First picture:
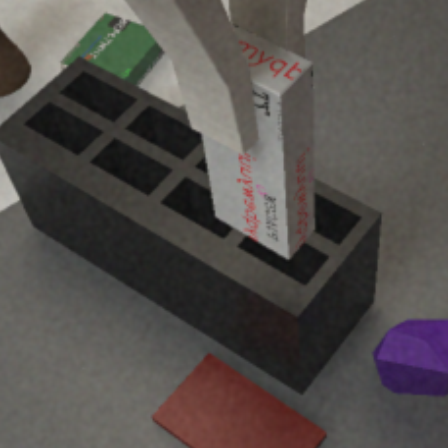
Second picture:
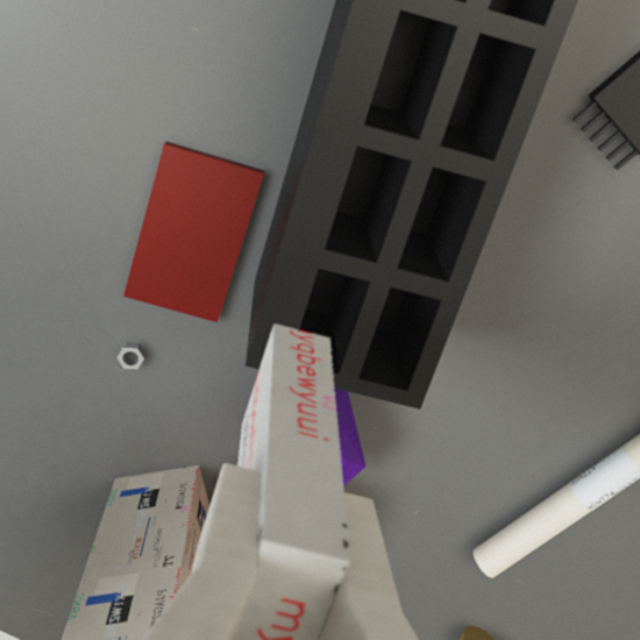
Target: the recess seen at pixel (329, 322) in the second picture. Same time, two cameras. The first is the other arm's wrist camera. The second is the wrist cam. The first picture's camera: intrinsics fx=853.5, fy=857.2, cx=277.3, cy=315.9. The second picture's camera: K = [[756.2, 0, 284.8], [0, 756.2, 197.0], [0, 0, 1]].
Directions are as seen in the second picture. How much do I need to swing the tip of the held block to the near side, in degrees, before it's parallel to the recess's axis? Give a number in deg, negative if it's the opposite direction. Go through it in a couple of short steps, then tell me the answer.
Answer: If it were straight, the held block would be seen about 32° from end-on
It's seen about 32° from end-on
Its back end leans 32 - 32 = 0°
Final answer: 0
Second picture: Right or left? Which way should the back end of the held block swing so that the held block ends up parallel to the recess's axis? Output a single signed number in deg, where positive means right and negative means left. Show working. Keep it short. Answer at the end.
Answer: Tip at (285, 380)
50 mm back along its center line: (282, 514)
If it were straight, that would be at (283, 511)
The difference has a component of 1.0 px left
At about 4.86 px/mm, that's 1.0 / 4.86 = 0.2 mm
Its back end leans asin(0.2 / 50) = 0° that way
Final answer: 0
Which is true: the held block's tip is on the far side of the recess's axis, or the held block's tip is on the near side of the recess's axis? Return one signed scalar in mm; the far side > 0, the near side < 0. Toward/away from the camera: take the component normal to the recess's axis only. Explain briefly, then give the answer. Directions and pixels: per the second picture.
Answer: The second picture: tip at (285, 380), recess at (329, 322)
The first picture: tip at (264, 224), recess at (282, 251)
Let g be the gap along the axis, d the offset away from the second picture's camera, and s the offset to the right in the second picture
s ≈ -13.4 mm
In the second picture it looks 14.3 mm out along the axis: 0.46 g + 0.89 d + 0.05 s = 14.3
In the first picture it looks 10.0 mm out along the axis: 0.58 g - 0.29 d + 0.76 s = 10.0
Solving: g = 34.3 mm, d = -0.9 mm
Final answer: -0.9
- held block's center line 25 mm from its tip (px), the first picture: (260, 177)
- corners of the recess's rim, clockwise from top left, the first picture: (261, 218), (330, 256), (305, 286), (236, 246)
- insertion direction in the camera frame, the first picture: [0.05, 0.52, 0.85]
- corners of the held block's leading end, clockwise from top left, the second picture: (275, 324), (327, 338), (294, 434), (244, 421)
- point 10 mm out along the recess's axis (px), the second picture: (330, 337)
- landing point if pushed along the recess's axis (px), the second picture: (285, 321)
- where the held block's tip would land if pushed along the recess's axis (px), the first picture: (270, 278)
